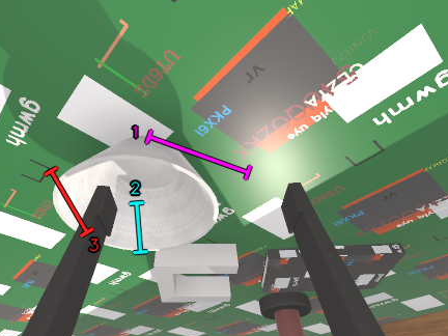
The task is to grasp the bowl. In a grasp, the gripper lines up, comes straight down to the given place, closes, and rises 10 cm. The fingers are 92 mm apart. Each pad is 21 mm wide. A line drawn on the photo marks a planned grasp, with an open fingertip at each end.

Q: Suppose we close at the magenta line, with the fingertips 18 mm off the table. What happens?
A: A finger hits the bowl on the way in.
